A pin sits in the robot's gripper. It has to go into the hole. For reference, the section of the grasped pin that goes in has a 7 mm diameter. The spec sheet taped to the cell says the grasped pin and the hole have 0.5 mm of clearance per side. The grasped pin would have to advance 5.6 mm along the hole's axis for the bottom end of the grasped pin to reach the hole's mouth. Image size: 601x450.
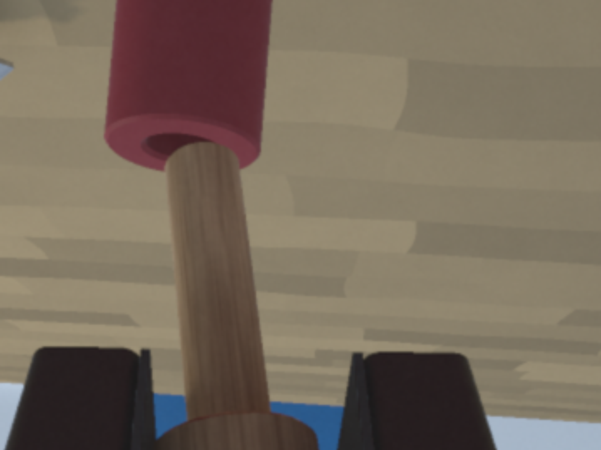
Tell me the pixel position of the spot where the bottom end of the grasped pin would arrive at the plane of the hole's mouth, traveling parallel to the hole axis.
(206,110)
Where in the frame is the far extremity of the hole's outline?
(181,162)
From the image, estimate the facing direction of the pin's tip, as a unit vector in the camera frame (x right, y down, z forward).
[-0.10, -0.91, 0.41]
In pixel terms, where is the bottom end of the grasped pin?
(202,168)
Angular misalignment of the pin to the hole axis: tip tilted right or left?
left
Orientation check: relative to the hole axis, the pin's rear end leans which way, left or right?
right
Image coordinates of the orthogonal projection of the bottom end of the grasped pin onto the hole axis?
(178,200)
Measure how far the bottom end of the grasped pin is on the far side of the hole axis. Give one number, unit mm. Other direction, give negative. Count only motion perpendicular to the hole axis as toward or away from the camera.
-11
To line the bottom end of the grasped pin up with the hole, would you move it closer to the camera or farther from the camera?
farther
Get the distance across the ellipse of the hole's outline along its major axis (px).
75 px
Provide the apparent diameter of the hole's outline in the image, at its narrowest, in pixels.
27 px
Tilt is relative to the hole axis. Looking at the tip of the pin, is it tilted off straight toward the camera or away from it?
Away
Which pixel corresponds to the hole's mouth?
(182,149)
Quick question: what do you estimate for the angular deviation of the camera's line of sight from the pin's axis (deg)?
50°
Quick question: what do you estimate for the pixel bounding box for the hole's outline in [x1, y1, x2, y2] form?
[145, 134, 219, 162]
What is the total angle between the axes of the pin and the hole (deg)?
23°
